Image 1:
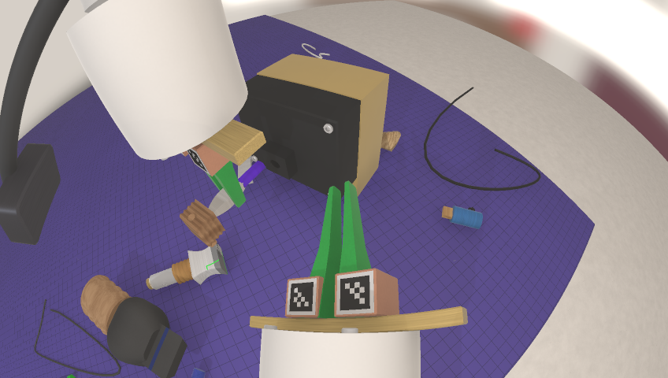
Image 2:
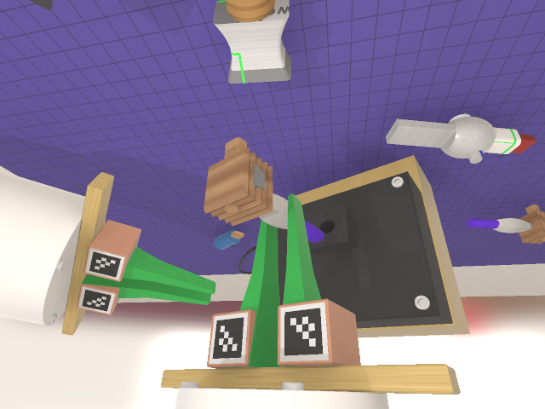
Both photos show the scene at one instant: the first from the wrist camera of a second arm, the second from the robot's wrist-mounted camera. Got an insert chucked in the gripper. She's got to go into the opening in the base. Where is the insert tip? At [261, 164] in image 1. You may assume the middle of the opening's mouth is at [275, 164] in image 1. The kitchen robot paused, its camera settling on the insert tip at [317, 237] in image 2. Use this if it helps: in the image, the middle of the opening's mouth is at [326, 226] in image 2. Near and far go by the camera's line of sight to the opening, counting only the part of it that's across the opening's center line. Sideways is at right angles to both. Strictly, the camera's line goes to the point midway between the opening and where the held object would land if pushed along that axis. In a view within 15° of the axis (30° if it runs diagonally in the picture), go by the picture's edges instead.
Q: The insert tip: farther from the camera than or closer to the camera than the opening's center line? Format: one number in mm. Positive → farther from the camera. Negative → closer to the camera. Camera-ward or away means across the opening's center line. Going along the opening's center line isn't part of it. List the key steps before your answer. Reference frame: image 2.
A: Image 2: leading end at [317, 237], opening at [326, 226]
Image 1: leading end at [261, 164], opening at [275, 164]
Let g be the gap along the axis, d the offset away from image 2's camera, and s the offset downward in image 2
s ≈ 6.9 mm
In image 2 it looks 0.7 mm out along the axis: 0.58 g + 0.82 d - 0.03 s = 0.7
In image 1 it looks 6.8 mm out along the axis: 0.89 g + 0.02 d - 0.46 s = 6.8
Solving: g = 11.4 mm, d = -6.9 mm
Answer: -6.9
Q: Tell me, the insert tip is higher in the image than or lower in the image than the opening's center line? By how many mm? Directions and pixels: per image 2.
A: 6.9 mm lower
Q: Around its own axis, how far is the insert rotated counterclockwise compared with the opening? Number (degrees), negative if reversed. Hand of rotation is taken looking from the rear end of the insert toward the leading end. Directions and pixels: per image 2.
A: 2
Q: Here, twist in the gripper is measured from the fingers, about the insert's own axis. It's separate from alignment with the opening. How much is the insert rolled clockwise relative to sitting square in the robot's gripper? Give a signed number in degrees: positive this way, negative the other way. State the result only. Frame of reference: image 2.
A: 0
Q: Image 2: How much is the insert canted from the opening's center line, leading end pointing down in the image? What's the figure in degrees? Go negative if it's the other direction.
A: 0
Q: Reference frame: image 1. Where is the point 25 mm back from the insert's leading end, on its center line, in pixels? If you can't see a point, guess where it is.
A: [235, 188]
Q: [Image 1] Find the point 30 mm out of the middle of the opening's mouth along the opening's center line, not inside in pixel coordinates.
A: [246, 192]
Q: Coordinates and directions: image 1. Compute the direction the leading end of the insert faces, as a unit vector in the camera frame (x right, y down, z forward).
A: [0.53, -0.66, 0.54]
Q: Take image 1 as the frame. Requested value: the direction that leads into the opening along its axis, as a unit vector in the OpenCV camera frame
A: [0.53, -0.66, 0.54]
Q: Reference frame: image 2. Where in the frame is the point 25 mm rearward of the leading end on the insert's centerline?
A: [288, 218]
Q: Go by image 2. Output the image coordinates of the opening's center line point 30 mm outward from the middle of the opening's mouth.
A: [295, 204]
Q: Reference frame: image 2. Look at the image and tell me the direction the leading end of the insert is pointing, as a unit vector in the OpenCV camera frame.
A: [0.60, 0.39, 0.70]
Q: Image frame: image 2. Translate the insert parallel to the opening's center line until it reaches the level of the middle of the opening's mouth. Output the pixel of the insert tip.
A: [328, 243]
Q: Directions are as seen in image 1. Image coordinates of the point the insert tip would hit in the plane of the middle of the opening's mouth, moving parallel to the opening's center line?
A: [271, 154]
